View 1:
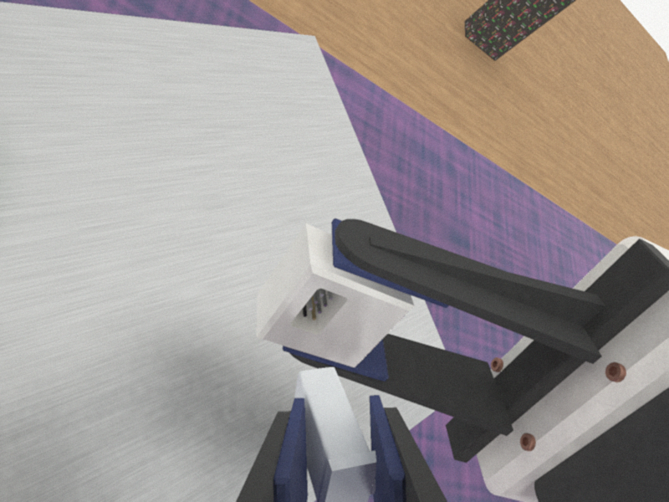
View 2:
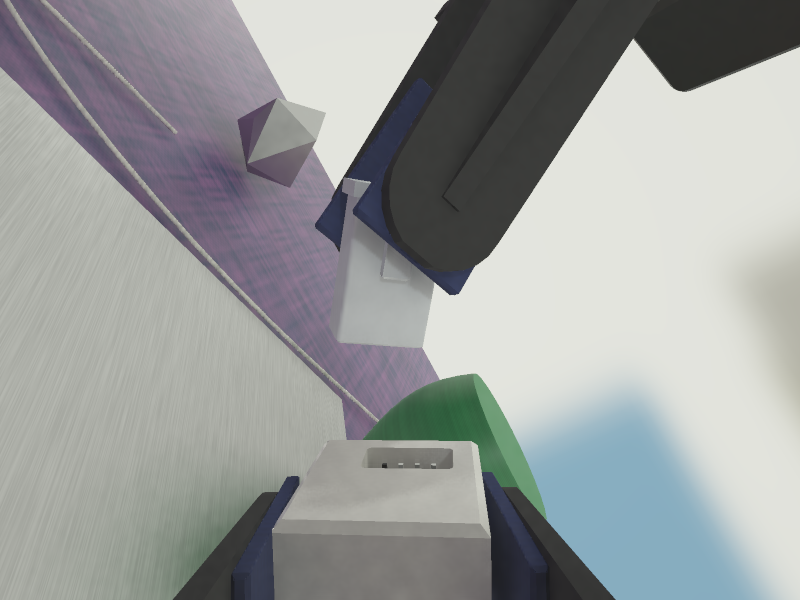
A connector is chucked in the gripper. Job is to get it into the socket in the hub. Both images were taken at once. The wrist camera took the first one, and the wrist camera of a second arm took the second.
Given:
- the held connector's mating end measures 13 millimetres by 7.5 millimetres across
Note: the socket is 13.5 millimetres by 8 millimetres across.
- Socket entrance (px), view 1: (318, 312)
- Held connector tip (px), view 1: (312, 391)
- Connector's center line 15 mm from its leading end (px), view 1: (335, 456)
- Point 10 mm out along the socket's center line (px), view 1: (322, 346)
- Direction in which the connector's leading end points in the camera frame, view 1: [-0.31, -0.51, 0.81]
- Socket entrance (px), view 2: (408, 457)
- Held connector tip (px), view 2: (375, 337)
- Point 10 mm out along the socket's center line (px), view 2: (406, 392)
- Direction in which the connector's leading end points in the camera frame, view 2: [-0.17, 0.96, 0.22]
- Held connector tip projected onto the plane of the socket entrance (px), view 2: (378, 456)
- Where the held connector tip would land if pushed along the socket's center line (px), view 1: (306, 324)
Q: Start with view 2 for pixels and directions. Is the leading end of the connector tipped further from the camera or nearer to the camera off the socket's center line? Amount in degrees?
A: 7 deg further
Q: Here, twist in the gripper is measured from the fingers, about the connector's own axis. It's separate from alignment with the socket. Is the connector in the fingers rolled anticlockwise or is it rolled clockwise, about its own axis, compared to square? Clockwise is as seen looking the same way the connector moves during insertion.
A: Clockwise
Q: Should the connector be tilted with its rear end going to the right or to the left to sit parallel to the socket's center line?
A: Left
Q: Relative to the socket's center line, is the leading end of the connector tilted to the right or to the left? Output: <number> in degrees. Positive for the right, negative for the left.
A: -11
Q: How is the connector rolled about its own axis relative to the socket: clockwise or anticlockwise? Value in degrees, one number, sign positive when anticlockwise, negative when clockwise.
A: 22
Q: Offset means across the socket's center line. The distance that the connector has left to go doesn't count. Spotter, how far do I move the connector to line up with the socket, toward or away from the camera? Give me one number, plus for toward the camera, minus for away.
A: +1.0 mm
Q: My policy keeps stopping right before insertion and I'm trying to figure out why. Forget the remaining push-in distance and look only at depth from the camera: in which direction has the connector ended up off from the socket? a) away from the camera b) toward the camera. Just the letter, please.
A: a
